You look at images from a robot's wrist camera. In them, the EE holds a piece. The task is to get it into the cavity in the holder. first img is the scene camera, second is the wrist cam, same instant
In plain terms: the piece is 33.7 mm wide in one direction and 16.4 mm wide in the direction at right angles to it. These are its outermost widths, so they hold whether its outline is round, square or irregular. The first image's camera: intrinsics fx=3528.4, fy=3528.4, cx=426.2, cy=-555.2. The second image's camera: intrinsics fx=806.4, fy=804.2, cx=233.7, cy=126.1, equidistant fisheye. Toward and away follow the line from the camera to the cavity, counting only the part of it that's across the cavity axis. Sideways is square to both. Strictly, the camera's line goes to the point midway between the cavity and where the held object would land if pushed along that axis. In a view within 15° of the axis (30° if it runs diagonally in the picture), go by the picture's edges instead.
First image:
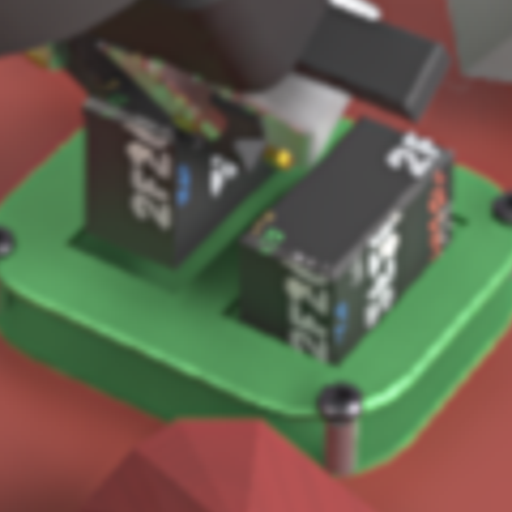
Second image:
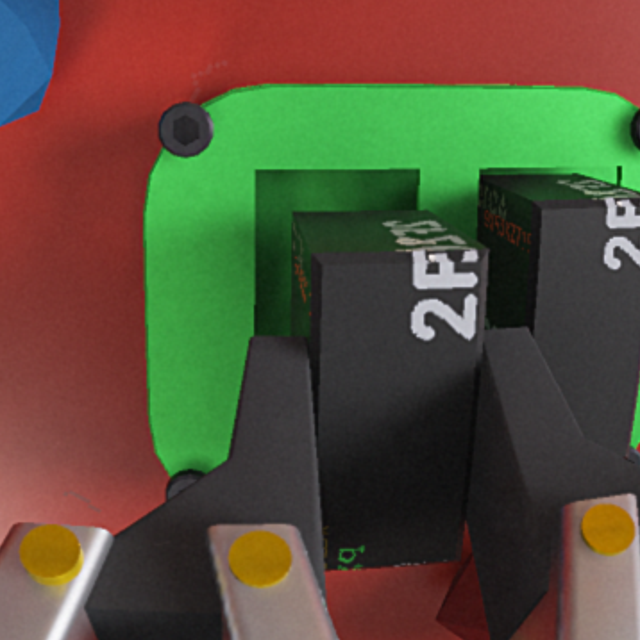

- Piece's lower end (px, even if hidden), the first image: (193, 194)
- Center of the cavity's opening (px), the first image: (191, 199)
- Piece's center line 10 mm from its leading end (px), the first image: (193, 141)
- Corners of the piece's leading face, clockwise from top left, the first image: (92, 234), (213, 121), (291, 154), (173, 270)
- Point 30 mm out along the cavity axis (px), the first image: (189, 42)
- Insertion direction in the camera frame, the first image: [-0.02, 0.88, 0.47]
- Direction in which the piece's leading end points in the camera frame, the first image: [-0.03, 0.88, 0.47]
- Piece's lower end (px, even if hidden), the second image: (355, 343)
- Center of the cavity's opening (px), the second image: (335, 316)
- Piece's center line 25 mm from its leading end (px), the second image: (394, 424)
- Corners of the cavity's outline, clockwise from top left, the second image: (254, 169), (420, 168), (406, 446), (253, 451)
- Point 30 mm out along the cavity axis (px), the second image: (374, 410)
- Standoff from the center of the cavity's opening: 0.37 cm
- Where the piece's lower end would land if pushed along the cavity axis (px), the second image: (351, 334)
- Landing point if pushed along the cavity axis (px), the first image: (193, 212)

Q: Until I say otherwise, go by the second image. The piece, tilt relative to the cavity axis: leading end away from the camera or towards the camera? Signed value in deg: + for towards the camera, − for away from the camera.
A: -1

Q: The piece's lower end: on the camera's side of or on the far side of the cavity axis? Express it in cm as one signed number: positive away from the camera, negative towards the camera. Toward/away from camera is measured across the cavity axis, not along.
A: 0.31

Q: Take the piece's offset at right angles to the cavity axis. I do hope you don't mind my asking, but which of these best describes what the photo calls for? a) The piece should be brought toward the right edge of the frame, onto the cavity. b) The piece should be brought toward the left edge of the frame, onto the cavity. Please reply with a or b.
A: b

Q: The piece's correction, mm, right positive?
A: -1.0 mm

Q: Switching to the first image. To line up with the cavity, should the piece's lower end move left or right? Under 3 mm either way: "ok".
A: ok
